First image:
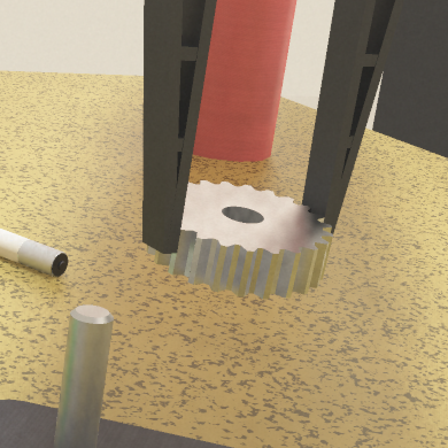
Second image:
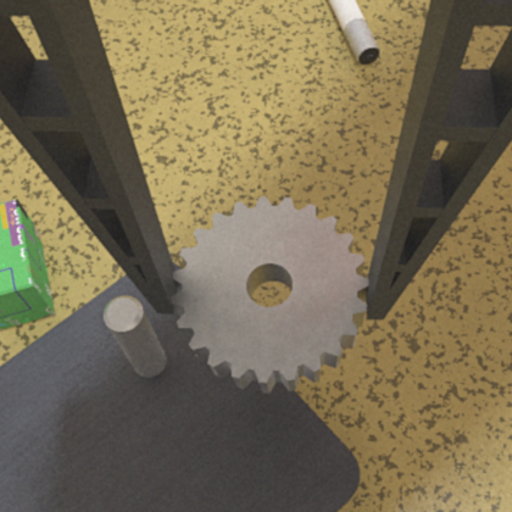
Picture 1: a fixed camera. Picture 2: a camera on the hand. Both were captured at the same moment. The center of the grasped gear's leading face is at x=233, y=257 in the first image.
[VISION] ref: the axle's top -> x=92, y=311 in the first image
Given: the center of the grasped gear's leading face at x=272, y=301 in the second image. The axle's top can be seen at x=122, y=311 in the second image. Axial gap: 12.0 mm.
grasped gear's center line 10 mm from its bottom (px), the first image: x=240, y=224
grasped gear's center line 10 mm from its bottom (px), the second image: x=270, y=288
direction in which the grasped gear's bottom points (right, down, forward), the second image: [0.04, 0.34, 0.94]
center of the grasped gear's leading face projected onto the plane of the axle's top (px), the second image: x=273, y=319
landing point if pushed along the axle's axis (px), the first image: x=227, y=298
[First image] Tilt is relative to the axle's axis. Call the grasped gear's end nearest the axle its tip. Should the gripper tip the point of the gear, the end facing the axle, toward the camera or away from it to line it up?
Toward the camera
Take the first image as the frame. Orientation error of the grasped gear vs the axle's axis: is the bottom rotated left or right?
left
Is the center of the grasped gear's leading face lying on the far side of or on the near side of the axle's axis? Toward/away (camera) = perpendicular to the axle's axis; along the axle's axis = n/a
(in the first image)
far side
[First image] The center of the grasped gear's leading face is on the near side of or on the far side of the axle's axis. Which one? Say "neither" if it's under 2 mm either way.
far side
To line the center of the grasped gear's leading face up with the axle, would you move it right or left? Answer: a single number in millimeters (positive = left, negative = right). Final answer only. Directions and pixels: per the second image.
40.4
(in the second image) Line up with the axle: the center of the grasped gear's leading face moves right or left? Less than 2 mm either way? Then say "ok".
left
